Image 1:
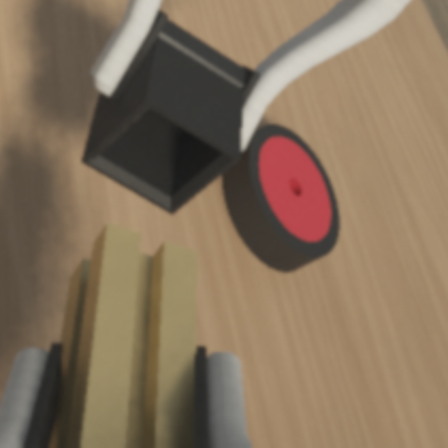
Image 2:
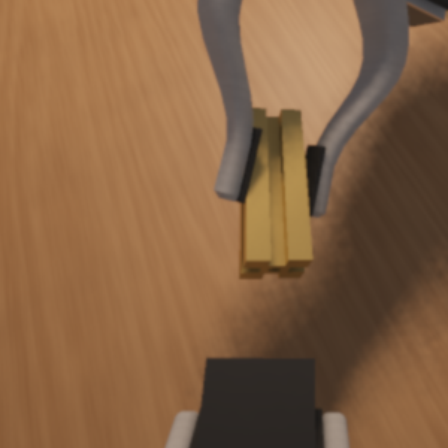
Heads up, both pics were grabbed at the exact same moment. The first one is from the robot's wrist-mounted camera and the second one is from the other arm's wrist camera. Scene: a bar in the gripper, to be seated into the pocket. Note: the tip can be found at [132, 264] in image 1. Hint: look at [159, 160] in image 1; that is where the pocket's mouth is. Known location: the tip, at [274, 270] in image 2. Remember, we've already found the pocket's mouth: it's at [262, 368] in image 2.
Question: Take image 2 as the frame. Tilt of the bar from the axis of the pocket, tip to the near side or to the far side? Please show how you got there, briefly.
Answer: Tip at [274, 270]
50 mm back along its center line: [269, 126]
If it were straight, that would be at [279, 129]
The difference has a component of 3.0 px to the near side
At about 1.43 px/mm, that's 3.0 / 1.43 = 2.1 mm
Its tail end leans asin(2.1 / 50) = 2° that way, so its tip points to the far side
Answer: far side
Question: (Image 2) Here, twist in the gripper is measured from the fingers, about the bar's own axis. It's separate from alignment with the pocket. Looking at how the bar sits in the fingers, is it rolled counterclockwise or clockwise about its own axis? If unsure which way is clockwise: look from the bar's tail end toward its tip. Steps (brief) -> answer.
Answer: Across its tip, its midline runs from [242, 270] to [306, 269]
Square in the fingers, that would run from [247, 266] to [300, 273]
So it's rolled about 25° clockwise
Answer: clockwise
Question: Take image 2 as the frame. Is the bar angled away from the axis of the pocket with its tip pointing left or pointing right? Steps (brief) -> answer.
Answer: Tip at [274, 270]
50 mm back along its center line: [269, 126]
If it were straight, that would be at [279, 129]
The difference has a component of 10.1 px left
At about 2.69 px/mm, that's 10.1 / 2.69 = 3.8 mm
Its tail end leans asin(3.8 / 50) = 4° that way, so its tip points right
Answer: right
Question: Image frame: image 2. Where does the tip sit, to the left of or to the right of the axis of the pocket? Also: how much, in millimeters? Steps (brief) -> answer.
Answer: Tip at [274, 270], pocket at [262, 368]
Gap along the axis ≈ 26.1 mm
Pushed straight in, it lands at [270, 369]
Its miss has a component of 8.0 px right
Scale that way ≈ 3.62 px/mm
Offset = 8.0 / 3.62 = 2.2 mm
Answer: right, 2.2 mm
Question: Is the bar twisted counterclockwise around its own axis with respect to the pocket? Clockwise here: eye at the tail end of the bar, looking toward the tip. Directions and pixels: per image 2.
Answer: yes
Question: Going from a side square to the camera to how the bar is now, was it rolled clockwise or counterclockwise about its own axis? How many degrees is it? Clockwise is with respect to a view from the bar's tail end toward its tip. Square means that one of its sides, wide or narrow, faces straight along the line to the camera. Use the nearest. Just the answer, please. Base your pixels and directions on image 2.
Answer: counterclockwise, 9 deg
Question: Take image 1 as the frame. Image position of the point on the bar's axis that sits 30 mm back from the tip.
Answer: [118, 437]
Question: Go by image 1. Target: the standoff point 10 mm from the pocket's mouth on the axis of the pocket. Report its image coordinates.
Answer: [153, 198]
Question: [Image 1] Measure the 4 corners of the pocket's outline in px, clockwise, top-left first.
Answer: [97, 161], [148, 114], [223, 159], [169, 203]
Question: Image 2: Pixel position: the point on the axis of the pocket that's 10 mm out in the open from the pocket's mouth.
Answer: [264, 327]
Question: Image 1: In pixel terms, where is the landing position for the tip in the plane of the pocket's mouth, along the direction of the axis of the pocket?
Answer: [150, 157]
